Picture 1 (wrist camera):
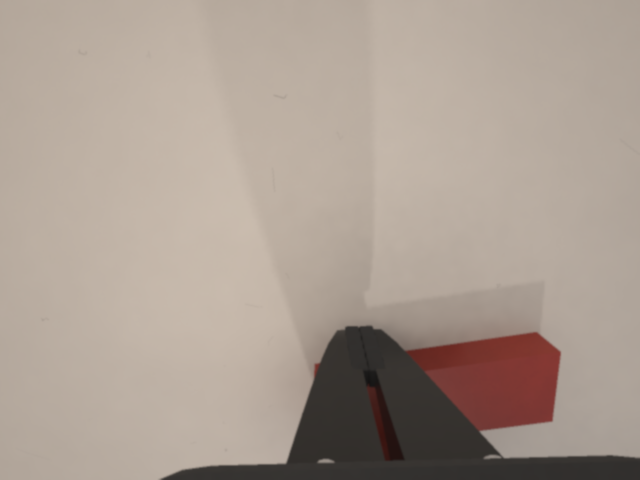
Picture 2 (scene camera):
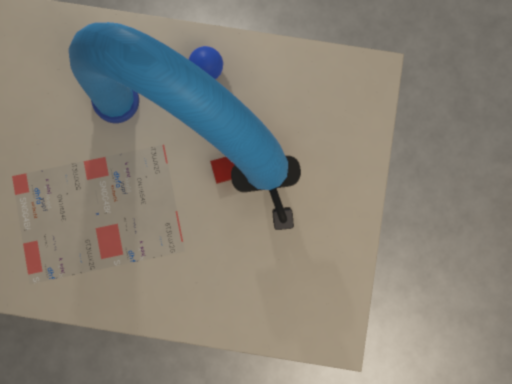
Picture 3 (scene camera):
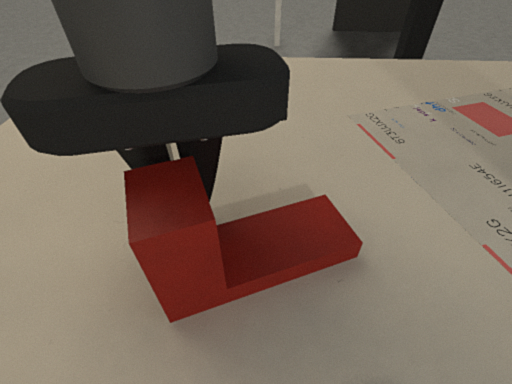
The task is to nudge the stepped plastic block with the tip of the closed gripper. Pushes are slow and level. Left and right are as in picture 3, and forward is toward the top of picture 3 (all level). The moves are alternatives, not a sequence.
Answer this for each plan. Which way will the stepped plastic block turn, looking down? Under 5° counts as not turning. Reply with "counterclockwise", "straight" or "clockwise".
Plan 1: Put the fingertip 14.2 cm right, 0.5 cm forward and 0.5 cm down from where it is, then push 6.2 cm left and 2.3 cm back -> straight
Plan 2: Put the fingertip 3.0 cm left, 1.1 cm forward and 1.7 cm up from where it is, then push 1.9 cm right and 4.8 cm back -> counterclockwise
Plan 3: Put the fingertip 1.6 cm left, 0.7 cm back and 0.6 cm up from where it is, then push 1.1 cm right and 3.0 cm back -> counterclockwise
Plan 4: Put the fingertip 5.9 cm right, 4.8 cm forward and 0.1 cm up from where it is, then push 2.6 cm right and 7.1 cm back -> clockwise
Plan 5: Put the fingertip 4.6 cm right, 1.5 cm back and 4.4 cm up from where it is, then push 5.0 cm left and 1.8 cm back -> counterclockwise
